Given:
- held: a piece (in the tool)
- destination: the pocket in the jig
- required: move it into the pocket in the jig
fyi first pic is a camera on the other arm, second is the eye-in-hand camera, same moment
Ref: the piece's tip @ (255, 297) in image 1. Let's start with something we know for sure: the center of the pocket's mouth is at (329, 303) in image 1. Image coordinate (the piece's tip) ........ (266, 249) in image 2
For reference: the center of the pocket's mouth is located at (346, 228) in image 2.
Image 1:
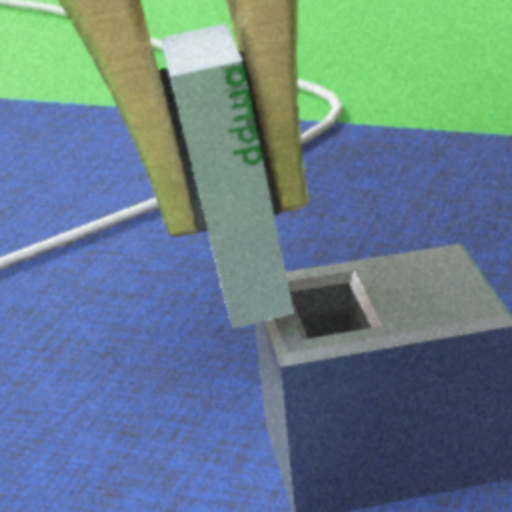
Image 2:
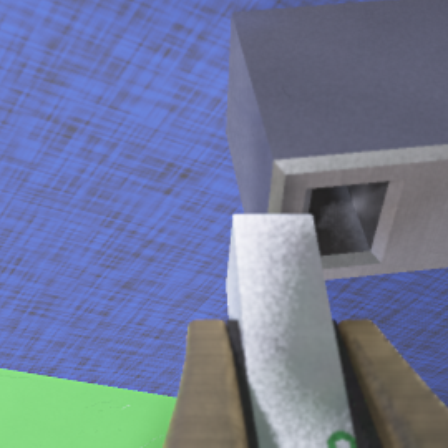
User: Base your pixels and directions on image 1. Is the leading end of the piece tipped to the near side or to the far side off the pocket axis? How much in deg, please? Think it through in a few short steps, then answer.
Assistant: If it were straight, the piece would be seen about 60° from end-on
It's seen about 59° from end-on
Its back end leans 60 - 59 = 1° to the near side, so its leading end points to the far side
Final answer: far side, 1°
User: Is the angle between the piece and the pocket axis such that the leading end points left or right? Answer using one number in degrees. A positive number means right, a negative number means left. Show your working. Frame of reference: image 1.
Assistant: Leading end at (255, 297)
50 mm back along its center line: (203, 63)
If it were straight, that would be at (230, 58)
The difference has a component of 27.3 px left
At about 5.6 px/mm, that's 27.3 / 5.6 = 4.9 mm
Its back end leans asin(4.9 / 50) = 6° that way, so its leading end points right
Final answer: 6
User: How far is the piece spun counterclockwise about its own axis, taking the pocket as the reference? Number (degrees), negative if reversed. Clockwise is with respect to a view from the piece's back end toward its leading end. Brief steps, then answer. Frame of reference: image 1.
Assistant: Across its leading end, its midline runs from (225, 304) to (285, 290)
Matched to the pocket, that would run from (226, 305) to (285, 290)
So it's rolled about 1° clockwise
Final answer: -1
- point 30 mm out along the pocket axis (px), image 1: (319, 169)
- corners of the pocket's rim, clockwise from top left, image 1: (288, 285), (348, 275), (372, 323), (308, 334)
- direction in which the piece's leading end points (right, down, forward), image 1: [0.15, 0.82, 0.56]
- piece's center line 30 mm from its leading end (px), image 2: (290, 438)
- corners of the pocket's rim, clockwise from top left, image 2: (315, 194), (393, 187), (373, 258), (302, 266)
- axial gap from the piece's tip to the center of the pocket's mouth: 3.5 mm
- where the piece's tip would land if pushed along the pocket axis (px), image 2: (262, 232)
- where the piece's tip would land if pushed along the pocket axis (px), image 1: (257, 312)
